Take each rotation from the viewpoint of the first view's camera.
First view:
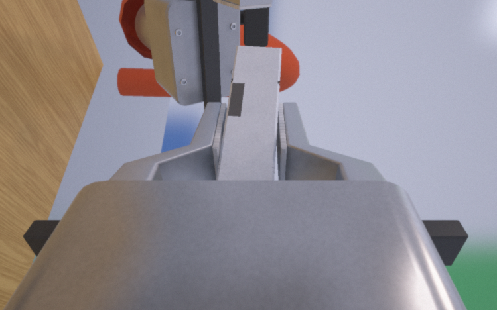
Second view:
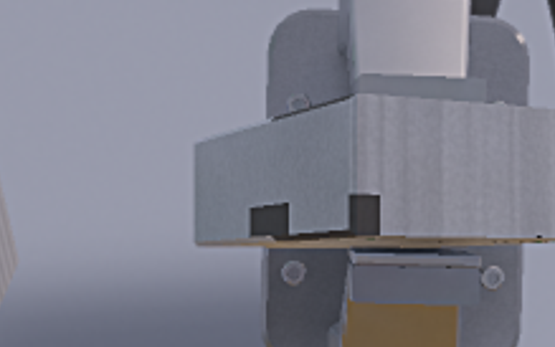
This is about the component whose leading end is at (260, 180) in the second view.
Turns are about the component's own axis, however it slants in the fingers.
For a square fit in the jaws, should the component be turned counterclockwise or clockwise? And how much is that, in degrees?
counterclockwise, 4°
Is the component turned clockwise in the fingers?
yes
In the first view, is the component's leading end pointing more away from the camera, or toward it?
away
